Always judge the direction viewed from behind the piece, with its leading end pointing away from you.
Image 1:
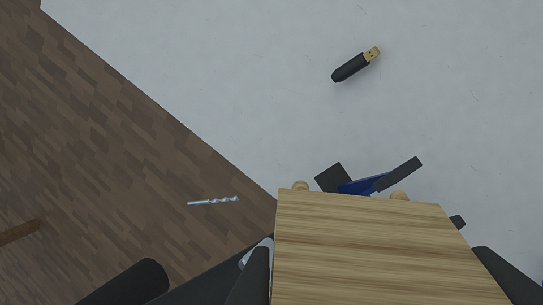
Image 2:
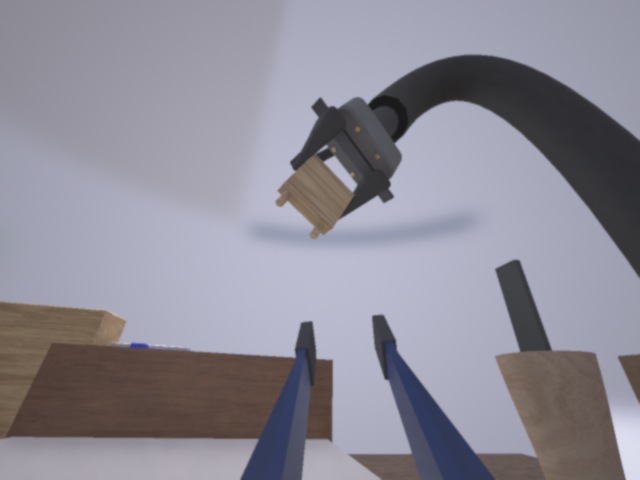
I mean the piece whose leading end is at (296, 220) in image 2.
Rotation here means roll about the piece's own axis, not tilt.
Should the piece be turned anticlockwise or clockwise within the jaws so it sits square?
anticlockwise

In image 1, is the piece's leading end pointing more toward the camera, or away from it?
away
